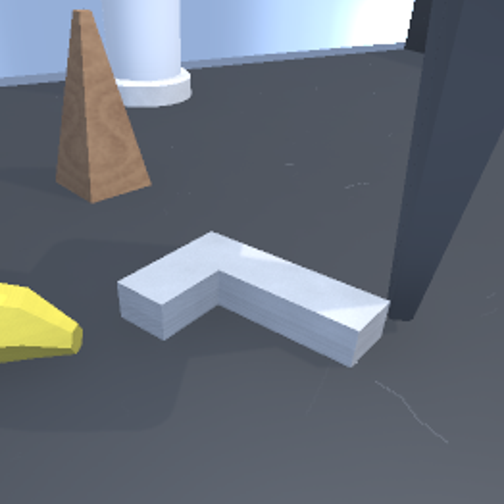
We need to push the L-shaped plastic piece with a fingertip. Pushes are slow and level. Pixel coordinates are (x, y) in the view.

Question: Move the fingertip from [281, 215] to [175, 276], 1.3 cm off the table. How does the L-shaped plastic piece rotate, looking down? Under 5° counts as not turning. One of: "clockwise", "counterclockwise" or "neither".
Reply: counterclockwise
